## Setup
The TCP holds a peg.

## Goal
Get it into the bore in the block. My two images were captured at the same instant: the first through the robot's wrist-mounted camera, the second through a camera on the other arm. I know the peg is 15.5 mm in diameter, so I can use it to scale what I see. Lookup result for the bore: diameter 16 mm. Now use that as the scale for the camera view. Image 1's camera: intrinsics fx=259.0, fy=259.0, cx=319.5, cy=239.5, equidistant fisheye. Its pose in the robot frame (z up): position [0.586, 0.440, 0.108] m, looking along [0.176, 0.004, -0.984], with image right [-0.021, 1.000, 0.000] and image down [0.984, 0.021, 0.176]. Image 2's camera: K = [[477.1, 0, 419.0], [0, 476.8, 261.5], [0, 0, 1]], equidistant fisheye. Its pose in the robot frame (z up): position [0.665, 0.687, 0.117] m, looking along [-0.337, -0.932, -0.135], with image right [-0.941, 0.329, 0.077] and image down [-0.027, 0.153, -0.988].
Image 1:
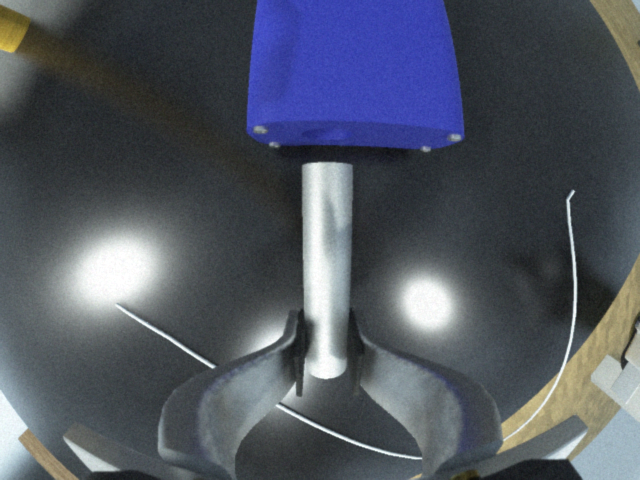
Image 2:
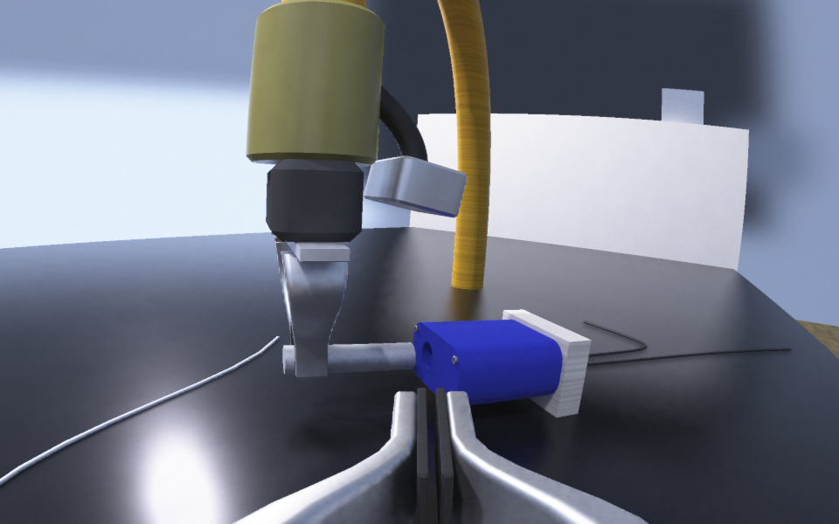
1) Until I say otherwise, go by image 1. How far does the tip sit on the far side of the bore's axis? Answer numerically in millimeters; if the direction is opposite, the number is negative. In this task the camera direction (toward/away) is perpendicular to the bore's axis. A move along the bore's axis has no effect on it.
-0.1

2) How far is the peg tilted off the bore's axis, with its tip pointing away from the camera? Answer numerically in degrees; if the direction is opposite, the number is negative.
-0.1
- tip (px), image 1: (327, 165)
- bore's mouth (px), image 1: (327, 134)
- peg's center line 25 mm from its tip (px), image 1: (327, 244)
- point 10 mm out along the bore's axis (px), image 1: (327, 165)
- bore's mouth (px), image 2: (427, 355)
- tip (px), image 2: (410, 355)
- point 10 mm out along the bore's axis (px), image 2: (410, 356)
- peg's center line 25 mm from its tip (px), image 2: (368, 357)
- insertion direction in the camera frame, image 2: [0.93, 0.02, 0.36]
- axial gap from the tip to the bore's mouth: 10.0 mm
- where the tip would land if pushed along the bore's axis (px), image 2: (427, 355)
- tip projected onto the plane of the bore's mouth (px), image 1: (327, 134)
